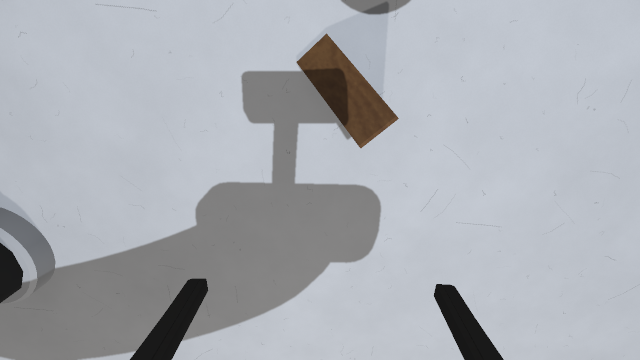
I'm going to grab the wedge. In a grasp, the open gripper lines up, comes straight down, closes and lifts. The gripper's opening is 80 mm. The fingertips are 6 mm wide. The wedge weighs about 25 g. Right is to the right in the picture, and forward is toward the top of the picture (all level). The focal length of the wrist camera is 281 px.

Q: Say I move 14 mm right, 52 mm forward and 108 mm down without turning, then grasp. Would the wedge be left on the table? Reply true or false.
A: false

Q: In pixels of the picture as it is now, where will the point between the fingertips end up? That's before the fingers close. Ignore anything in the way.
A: (345, 101)

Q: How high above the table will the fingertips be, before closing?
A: 17 mm

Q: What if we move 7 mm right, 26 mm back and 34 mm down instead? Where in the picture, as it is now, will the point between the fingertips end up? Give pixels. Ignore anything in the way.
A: (334, 280)

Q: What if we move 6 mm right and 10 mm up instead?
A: (337, 309)

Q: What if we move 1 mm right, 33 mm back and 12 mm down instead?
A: (322, 326)

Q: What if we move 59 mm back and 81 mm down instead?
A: (322, 270)

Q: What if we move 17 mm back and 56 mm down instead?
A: (321, 239)
